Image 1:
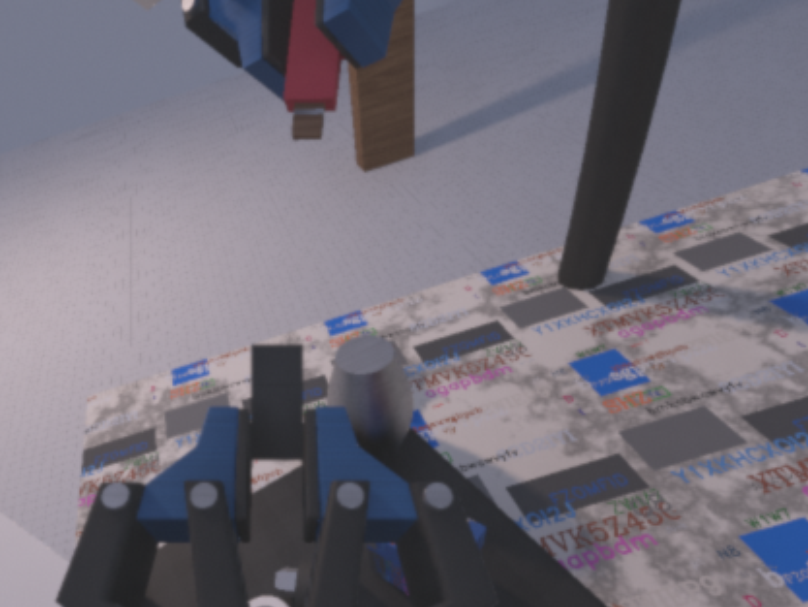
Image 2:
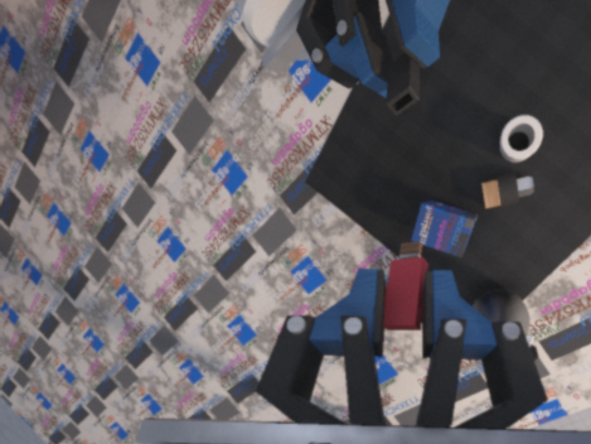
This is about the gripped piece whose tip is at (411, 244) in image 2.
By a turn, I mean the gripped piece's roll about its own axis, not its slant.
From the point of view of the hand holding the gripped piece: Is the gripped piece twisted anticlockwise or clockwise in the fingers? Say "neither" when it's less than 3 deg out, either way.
anticlockwise
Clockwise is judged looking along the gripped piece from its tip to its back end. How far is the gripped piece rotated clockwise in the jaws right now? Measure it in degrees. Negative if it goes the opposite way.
25
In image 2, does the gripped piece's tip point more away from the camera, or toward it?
away
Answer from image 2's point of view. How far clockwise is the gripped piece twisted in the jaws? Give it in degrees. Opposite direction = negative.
-25
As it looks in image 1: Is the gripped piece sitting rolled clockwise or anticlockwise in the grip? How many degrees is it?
25 deg clockwise
